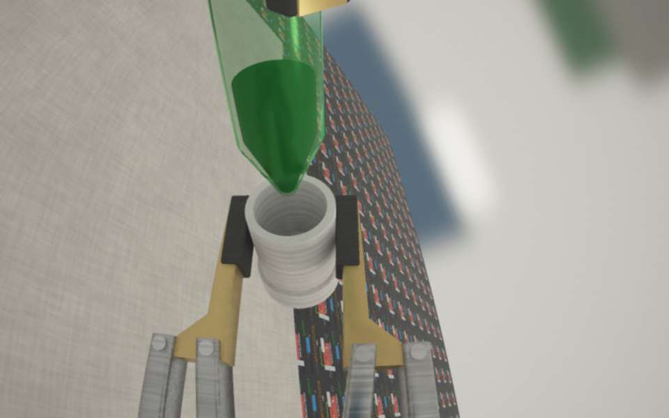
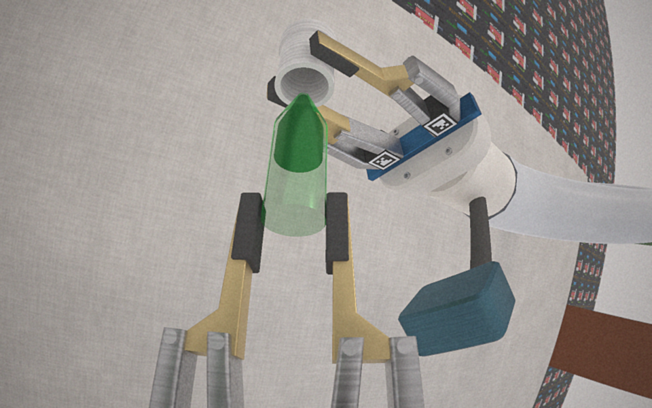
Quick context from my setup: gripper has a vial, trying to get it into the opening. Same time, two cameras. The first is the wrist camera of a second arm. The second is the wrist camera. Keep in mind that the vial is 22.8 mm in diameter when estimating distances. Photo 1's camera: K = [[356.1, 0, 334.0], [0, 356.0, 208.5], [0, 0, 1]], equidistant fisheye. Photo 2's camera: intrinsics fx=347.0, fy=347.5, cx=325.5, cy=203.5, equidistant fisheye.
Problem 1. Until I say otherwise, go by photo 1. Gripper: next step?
It's lined up and straight, so guide it straight in.
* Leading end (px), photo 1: (287, 188)
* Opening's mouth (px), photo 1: (289, 205)
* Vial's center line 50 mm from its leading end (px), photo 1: (267, 25)
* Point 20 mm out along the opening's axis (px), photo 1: (283, 157)
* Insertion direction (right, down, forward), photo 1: [0.00, 0.65, 0.76]
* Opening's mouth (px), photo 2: (304, 87)
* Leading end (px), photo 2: (303, 97)
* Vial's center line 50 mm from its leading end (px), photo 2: (296, 184)
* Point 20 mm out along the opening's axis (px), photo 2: (301, 115)
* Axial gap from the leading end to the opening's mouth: 7.7 mm
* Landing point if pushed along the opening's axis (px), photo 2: (304, 87)
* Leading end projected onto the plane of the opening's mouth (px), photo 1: (289, 205)
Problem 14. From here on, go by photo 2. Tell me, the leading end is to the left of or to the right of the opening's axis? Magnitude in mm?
0.0 mm
